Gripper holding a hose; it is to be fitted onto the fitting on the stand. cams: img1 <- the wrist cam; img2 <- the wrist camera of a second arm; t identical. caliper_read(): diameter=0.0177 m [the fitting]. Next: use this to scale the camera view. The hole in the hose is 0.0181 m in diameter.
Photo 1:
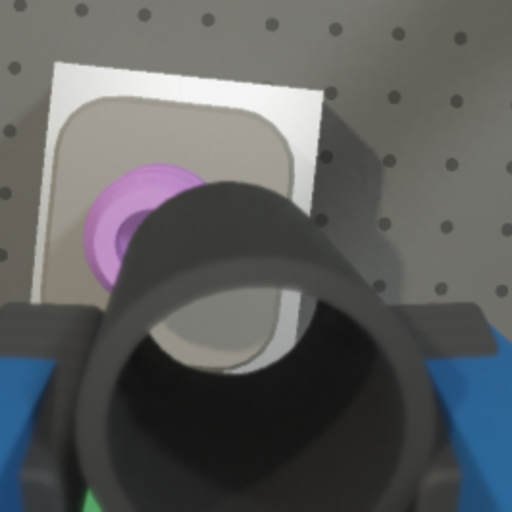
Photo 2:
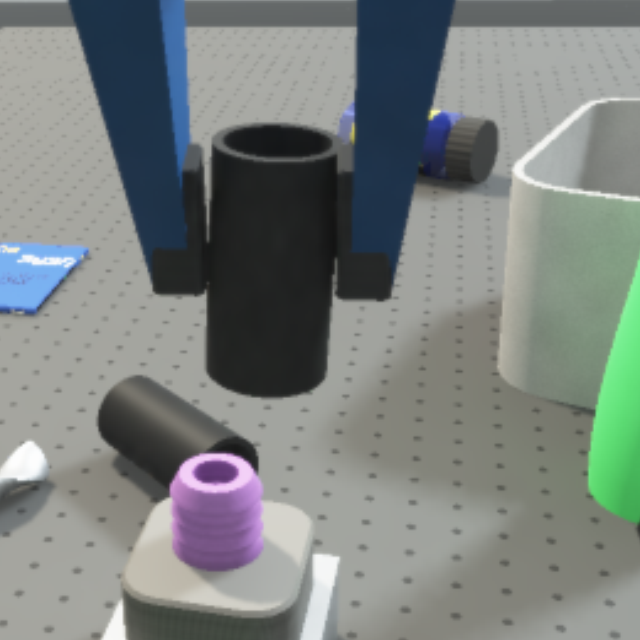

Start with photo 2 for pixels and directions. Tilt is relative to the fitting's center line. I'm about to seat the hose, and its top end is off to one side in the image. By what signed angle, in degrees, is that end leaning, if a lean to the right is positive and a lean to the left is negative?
3°
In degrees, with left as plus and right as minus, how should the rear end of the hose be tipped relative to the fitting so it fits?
+3°
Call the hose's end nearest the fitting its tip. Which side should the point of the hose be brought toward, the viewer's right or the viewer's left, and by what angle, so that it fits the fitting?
The viewer's right, 3°
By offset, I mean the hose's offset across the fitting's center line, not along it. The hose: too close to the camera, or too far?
Too close
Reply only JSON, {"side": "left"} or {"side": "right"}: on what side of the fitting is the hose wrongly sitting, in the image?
{"side": "right"}
